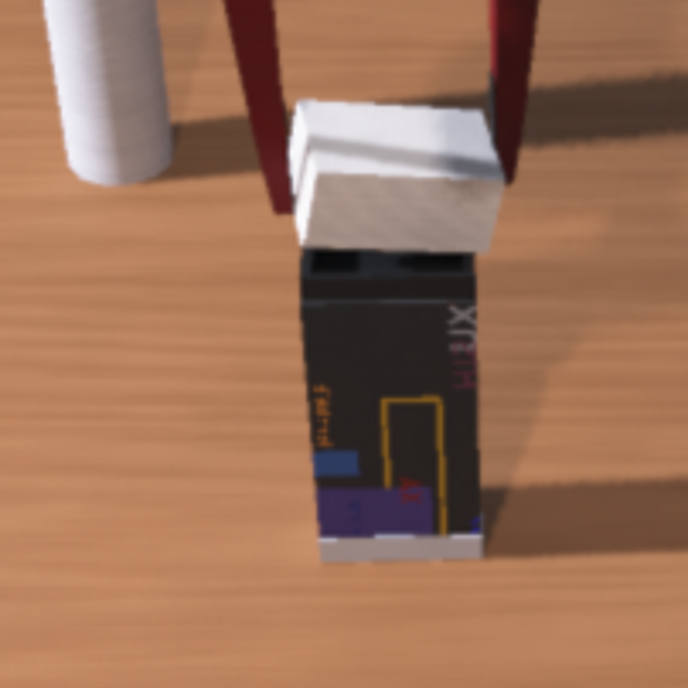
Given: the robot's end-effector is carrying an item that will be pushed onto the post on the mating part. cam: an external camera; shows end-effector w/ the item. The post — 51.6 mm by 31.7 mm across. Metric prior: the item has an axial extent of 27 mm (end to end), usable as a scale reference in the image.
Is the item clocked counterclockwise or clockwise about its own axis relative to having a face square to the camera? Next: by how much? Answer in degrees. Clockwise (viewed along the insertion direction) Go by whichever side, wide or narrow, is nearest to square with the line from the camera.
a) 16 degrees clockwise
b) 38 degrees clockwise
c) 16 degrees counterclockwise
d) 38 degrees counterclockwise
c
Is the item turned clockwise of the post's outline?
No.
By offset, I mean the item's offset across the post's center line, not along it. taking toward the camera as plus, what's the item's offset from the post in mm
-7.4 mm
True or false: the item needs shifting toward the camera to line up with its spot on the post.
True
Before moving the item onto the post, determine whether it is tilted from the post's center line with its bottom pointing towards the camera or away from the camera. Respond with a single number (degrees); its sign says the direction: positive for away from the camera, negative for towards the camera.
0
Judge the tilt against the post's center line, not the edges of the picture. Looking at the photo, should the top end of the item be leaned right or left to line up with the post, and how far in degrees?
Left, 11°
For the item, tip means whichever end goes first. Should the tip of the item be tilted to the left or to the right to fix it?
The tip should be tilted to the right.
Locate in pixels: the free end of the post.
[387, 245]
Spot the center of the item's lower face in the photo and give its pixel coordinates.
[386, 214]
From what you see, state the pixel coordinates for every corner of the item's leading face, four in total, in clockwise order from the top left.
[285, 174], [465, 183], [488, 254], [302, 247]
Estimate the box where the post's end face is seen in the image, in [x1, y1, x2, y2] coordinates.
[298, 213, 473, 278]
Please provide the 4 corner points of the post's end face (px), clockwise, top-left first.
[304, 215], [473, 213], [473, 275], [298, 278]
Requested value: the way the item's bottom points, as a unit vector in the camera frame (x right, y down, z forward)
[-0.23, 0.76, 0.61]
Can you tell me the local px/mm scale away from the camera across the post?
2.0
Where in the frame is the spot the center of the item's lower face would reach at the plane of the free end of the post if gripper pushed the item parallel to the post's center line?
[387, 230]
